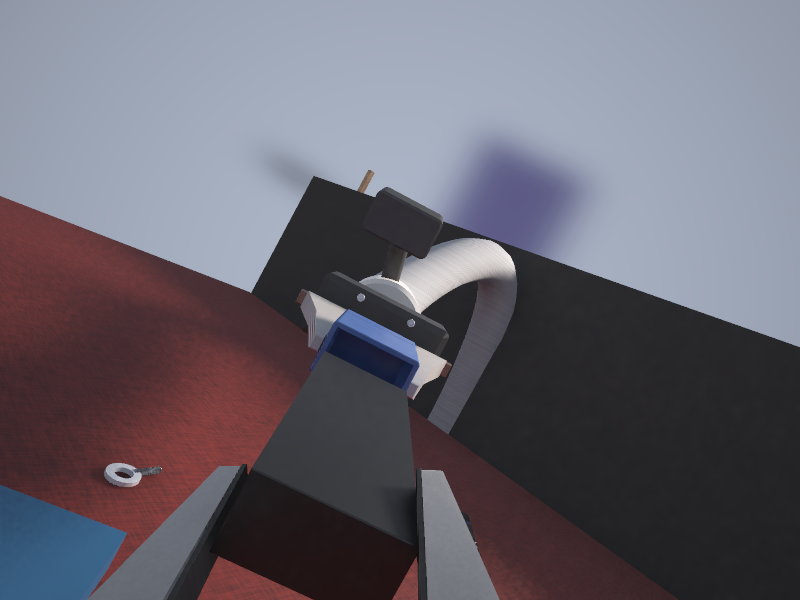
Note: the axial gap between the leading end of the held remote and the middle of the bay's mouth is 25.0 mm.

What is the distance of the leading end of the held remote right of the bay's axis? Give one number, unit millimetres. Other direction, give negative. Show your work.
Tip at (355,392), bay at (364,367)
Gap along the axis ≈ 25.0 mm
Pushed straight in, it lands at (360,374)
Its miss has a component of 4.4 px left
Scale that way ≈ 2.49 px/mm
Offset = 4.4 / 2.49 = 1.8 mm
Final answer: -1.8
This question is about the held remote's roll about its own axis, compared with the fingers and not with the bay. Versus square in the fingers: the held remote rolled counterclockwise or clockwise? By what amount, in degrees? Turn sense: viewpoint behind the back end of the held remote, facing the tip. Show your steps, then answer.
Across its tip, its midline runs from (314,372) to (395,412)
Square in the fingers, that would run from (309,391) to (400,392)
So it's rolled about 26° clockwise
Final answer: clockwise, 26°
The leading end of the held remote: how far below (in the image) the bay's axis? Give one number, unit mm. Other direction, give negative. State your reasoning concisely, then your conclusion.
Tip at (355,392), bay at (364,367)
Gap along the axis ≈ 25.0 mm
Pushed straight in, it lands at (360,374)
Its miss has a component of 7.1 px down in the image
Scale that way ≈ 2.45 px/mm
Offset = 7.1 / 2.45 = 2.9 mm
Final answer: 2.9
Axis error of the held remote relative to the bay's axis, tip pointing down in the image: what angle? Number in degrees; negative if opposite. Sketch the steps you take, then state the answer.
Tip at (355,392)
50 mm back along its center line: (338,457)
If it were straight, that would be at (337,450)
The difference has a component of 6.7 px down in the image
At about 3.97 px/mm, that's 6.7 / 3.97 = 1.7 mm
Its back end leans asin(1.7 / 50) = 2° that way, so its tip points up in the image
Final answer: -2
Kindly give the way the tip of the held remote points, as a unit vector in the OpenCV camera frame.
[-0.02, -0.12, 0.99]
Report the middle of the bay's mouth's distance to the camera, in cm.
19.2 cm
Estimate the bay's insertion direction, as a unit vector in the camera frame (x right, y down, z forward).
[-0.01, -0.09, 1.00]
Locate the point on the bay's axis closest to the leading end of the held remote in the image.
(360,384)
